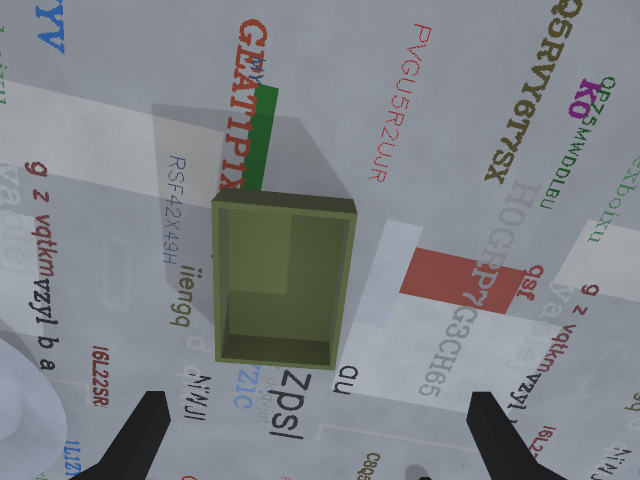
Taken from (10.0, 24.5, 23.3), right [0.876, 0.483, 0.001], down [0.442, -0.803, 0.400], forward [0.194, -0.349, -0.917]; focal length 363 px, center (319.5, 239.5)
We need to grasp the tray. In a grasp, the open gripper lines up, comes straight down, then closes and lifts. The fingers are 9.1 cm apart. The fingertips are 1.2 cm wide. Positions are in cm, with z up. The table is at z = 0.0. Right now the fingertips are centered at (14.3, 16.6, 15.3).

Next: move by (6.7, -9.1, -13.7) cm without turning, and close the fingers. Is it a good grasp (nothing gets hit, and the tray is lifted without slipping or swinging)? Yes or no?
No

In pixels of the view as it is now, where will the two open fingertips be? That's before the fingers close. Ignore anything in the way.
(279, 367) and (397, 367)

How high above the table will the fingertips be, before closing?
1.6 cm

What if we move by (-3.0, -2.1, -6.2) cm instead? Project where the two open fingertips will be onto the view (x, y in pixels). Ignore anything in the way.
(142, 303) and (339, 304)

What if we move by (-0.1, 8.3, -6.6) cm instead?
(302, 127) and (536, 128)
